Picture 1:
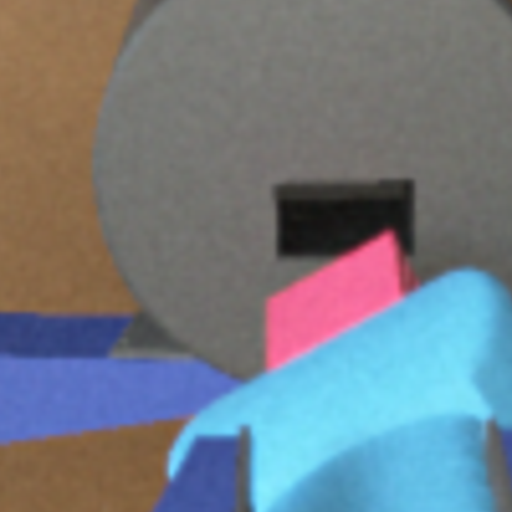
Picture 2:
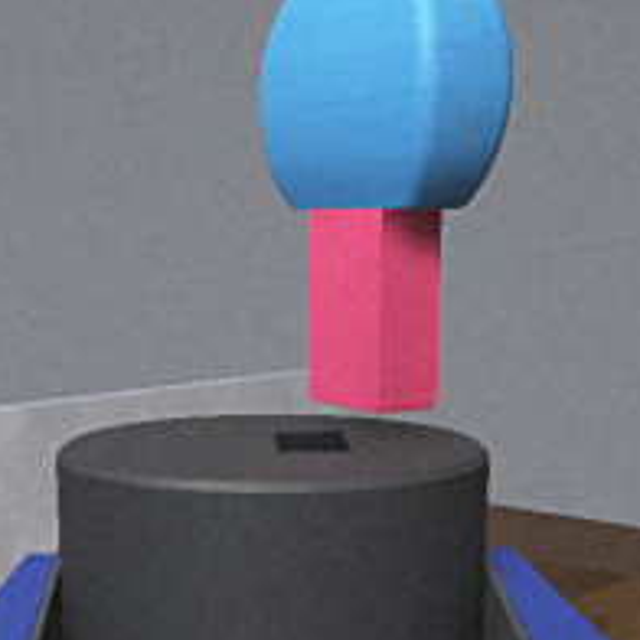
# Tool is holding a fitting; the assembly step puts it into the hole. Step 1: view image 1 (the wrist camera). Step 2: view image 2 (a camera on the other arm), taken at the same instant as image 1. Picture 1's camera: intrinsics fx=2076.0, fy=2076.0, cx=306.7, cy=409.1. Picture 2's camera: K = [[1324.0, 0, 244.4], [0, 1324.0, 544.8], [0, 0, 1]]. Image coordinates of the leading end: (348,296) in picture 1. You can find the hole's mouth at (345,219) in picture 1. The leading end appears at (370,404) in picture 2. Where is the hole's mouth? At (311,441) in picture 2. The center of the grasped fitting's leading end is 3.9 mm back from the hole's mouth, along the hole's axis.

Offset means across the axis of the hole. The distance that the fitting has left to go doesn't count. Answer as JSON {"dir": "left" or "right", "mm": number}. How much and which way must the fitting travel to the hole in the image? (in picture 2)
{"dir": "left", "mm": 6}
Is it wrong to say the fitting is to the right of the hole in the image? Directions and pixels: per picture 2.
No
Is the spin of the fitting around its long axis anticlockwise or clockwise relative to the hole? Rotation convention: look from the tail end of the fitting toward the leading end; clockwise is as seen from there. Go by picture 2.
Anticlockwise
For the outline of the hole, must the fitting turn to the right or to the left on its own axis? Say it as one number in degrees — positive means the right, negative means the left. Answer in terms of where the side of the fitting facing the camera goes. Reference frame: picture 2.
-29
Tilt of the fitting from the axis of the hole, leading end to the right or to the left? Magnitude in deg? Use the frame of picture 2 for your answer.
0°
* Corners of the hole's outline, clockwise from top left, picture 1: (274,183), (414,179), (415,256), (276,259)
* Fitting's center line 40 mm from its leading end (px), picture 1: (364,462)
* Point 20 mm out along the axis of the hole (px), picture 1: (352,286)
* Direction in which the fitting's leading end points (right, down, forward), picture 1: [-0.01, -0.37, 0.93]
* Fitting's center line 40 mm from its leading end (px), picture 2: (377,10)
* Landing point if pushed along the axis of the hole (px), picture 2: (370,440)
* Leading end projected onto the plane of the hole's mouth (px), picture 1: (347,283)
